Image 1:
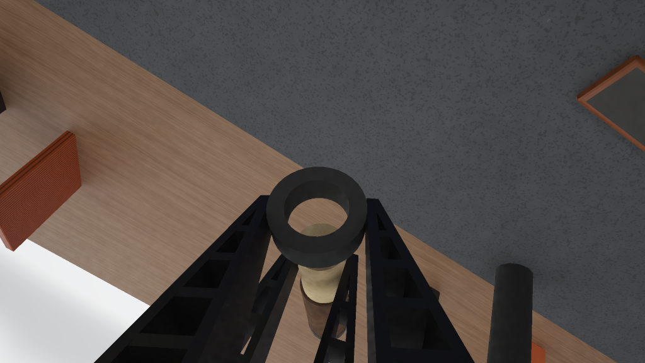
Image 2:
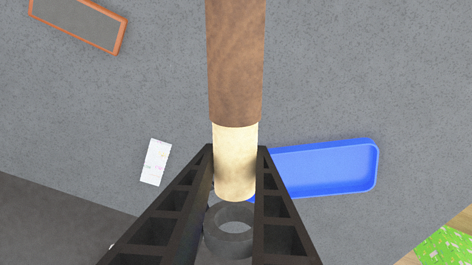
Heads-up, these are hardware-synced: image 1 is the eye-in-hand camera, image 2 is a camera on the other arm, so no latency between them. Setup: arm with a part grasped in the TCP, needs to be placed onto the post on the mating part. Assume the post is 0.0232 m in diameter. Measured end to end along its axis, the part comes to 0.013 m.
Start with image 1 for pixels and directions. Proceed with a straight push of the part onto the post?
Yes. It's lined up and straight, so slide it straight on.
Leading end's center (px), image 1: x=318, y=223
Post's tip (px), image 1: x=320, y=246
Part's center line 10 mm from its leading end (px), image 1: x=316, y=211
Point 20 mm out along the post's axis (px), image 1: x=318, y=224
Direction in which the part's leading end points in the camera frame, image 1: [0.04, 0.57, 0.82]
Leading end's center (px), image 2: x=234, y=218
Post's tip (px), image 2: x=235, y=188
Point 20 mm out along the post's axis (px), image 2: x=235, y=216
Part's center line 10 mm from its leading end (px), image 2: x=234, y=231
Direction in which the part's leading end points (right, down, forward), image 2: [0.00, -0.91, -0.41]
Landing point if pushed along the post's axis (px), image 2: x=234, y=189
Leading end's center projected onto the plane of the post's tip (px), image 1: x=320, y=246
